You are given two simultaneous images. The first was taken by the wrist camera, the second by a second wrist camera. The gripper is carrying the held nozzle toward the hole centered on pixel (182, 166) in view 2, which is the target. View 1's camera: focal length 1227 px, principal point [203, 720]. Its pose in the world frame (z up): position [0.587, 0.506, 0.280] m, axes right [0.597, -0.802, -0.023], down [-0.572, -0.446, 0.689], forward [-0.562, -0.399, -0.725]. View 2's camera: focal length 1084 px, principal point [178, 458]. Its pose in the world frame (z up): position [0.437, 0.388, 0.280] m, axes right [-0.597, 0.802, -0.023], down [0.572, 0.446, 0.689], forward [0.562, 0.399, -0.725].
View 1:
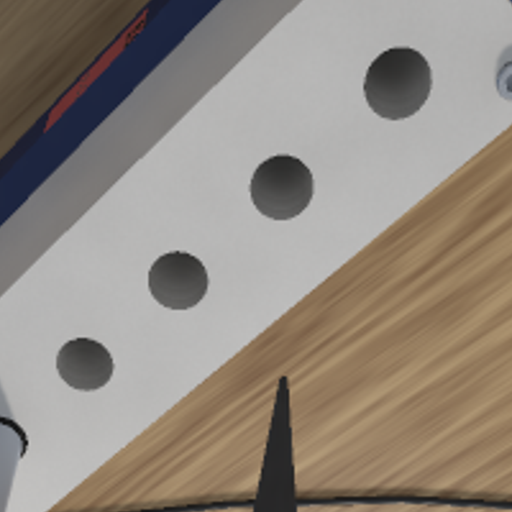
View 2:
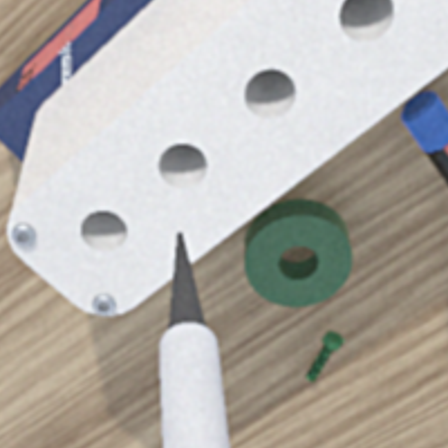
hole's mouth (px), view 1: [281, 188]
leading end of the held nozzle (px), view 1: [283, 380]
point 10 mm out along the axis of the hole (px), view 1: [283, 211]
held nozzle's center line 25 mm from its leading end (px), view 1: [276, 486]
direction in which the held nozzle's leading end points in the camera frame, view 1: [0.08, -0.75, 0.66]
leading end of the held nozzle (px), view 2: [179, 234]
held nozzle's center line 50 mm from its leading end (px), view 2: [192, 399]
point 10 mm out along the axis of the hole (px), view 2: [181, 190]
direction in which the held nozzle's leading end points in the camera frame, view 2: [-0.03, -0.62, 0.78]
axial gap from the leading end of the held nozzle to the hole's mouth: 45 mm
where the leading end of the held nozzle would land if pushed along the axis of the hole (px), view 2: [184, 117]
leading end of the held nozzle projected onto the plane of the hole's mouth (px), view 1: [277, 253]
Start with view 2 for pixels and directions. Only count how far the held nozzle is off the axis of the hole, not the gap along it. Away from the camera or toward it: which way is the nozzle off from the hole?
toward
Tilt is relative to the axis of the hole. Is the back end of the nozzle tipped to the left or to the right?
right
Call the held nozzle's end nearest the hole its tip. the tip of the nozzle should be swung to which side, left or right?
right
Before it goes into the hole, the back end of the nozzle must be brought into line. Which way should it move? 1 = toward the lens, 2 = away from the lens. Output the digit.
2
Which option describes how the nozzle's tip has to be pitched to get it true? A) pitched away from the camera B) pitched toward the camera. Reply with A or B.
B
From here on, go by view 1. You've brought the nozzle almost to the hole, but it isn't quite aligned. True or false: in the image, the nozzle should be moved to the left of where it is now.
False
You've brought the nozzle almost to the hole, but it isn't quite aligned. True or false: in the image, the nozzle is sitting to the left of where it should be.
True
